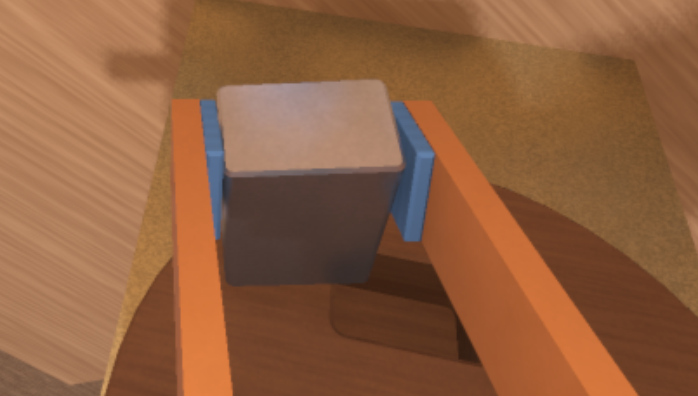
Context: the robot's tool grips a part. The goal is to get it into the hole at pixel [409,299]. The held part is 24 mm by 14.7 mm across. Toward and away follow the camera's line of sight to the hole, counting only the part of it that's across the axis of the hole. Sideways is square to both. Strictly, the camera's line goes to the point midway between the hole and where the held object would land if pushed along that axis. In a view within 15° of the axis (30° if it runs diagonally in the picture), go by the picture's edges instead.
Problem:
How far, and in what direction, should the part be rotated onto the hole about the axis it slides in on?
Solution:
12 degrees clockwise
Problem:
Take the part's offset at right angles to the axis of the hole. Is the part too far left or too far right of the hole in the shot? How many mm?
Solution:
Left, 20.8 mm
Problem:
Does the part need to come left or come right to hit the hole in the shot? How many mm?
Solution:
Right, 20.8 mm
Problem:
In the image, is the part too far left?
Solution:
Yes
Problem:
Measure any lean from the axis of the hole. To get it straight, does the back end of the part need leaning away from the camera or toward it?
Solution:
Away from the camera
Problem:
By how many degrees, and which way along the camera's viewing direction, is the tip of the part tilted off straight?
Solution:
4° away from the camera
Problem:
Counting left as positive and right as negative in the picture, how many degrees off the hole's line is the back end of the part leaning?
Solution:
3°
